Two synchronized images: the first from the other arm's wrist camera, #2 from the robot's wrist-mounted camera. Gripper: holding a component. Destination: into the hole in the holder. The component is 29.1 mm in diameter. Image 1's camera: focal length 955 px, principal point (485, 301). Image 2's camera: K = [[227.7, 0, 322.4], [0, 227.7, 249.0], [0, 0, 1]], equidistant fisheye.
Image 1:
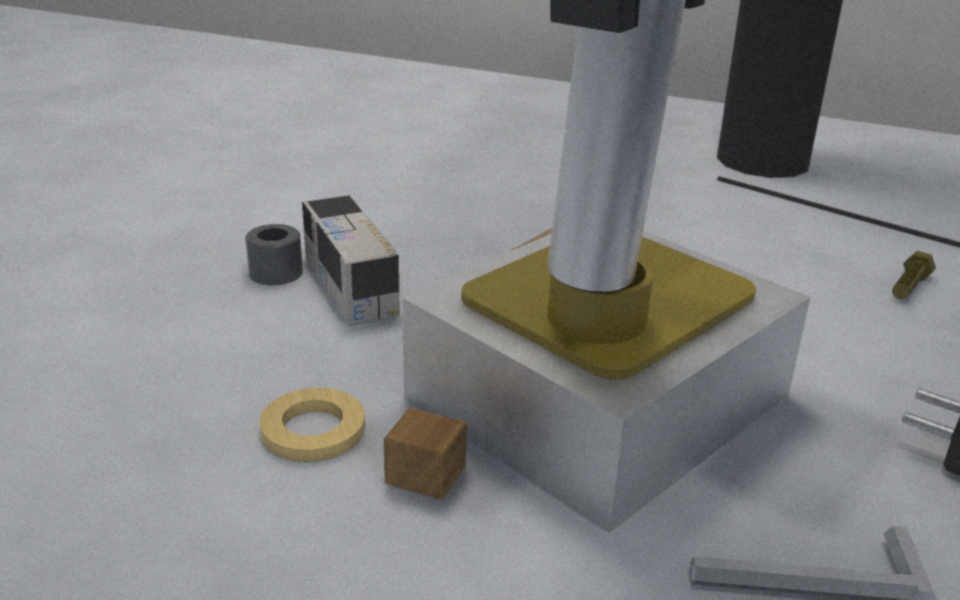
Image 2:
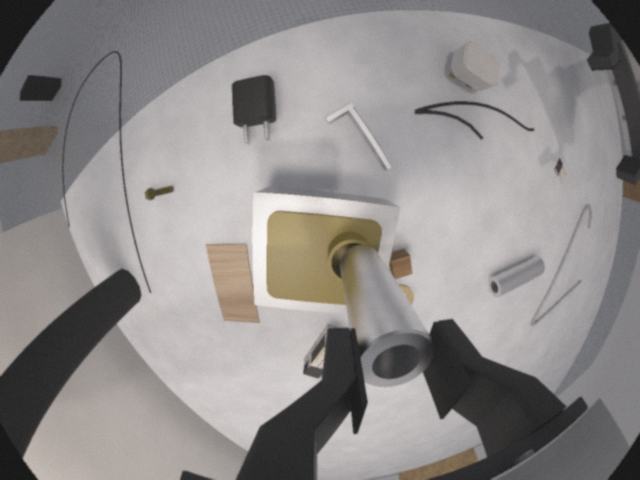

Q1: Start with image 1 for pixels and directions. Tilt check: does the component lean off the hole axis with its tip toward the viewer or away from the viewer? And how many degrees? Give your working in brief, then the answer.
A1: If it were straight, the component would be seen about 63° from end-on
It's seen about 62° from end-on
Its tail end leans 63 - 62 = 1° toward the viewer, so its tip points away from the viewer
Answer: Away, 1°
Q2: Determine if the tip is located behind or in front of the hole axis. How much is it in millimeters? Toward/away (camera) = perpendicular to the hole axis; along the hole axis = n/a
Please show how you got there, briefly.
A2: Image 1: tip at (591, 268), hole at (601, 269)
Image 2: tip at (360, 264), hole at (352, 262)
Let g be the gap along the axis, d the offset away from image 1's camera, and s the offset to the right in image 1
s ≈ -3.6 mm
In image 1 it looks -0.1 mm out along the axis: 0.89 g + 0.45 d = -0.1
In image 2 it looks 5.3 mm across the axis (right is positive): -0.97 d - 0.23 s = 5.3
Solving: g = 2.2 mm, d = -4.6 mm
Answer: In front, 4.6 mm
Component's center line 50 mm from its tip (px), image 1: (613, 126)
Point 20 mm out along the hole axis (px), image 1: (607, 215)
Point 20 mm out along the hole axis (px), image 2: (355, 275)
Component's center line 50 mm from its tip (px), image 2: (374, 301)
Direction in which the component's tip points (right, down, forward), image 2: [0.01, -0.30, 0.95]
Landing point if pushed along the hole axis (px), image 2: (360, 263)
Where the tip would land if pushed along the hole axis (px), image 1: (590, 274)
